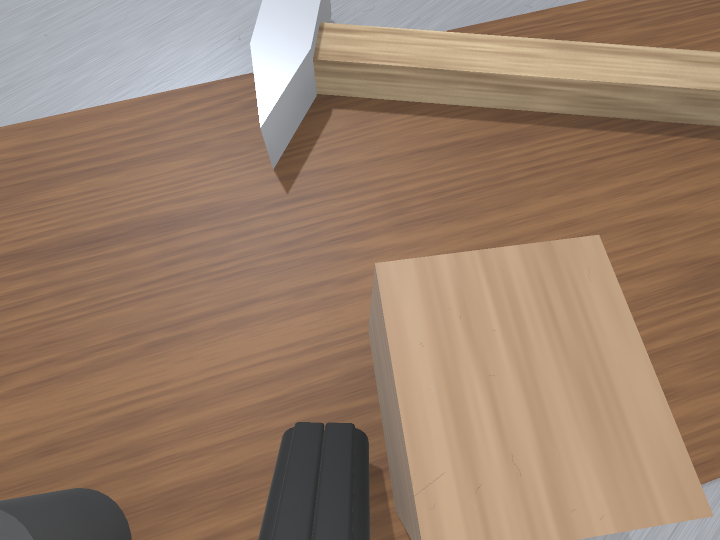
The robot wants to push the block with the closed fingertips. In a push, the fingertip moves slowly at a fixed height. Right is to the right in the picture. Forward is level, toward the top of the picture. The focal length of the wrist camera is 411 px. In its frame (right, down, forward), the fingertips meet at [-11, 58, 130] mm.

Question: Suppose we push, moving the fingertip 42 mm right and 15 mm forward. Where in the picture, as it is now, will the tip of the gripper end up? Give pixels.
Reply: [452, 401]

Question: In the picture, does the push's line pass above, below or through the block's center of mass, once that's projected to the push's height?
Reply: Through it

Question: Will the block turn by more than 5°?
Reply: No

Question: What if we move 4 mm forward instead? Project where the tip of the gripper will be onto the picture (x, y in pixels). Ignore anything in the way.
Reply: [326, 438]

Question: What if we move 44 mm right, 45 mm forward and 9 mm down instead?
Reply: [448, 321]

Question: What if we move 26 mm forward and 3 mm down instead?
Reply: [328, 371]
